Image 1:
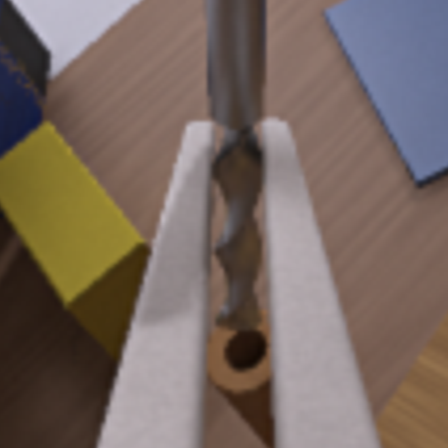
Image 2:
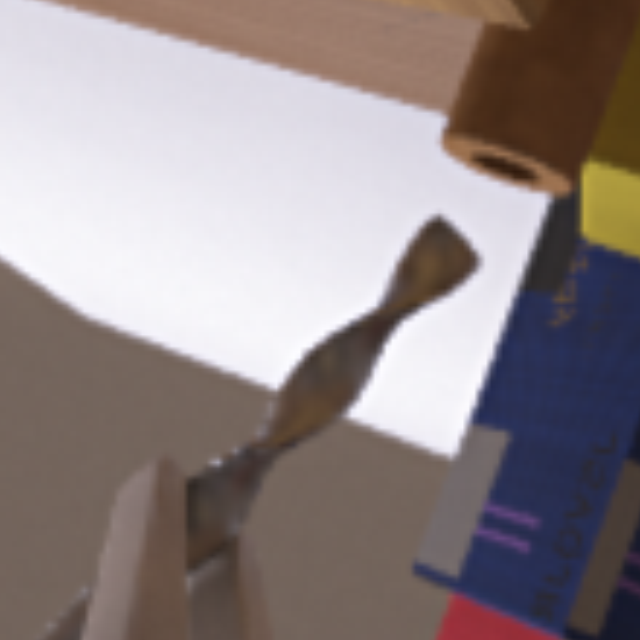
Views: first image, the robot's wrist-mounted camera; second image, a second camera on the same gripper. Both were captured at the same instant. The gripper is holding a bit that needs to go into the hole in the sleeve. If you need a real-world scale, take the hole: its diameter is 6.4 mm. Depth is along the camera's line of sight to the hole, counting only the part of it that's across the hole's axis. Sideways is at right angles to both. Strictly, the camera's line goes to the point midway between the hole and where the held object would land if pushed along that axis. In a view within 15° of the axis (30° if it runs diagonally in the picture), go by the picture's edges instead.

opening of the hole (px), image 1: [245, 349]
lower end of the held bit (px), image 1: [237, 321]
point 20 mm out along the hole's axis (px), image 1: [186, 274]
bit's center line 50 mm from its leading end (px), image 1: [236, 54]
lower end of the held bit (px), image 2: [459, 238]
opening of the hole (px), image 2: [506, 167]
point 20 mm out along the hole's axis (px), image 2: [425, 380]
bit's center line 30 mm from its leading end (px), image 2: [224, 494]
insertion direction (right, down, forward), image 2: [0.37, -0.92, 0.13]
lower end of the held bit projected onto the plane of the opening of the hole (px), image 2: [489, 158]
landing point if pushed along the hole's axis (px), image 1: [258, 348]

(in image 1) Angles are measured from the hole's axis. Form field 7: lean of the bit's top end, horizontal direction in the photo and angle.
Right, 19.5°

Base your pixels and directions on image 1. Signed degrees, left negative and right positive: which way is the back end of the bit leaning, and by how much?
+19.5°
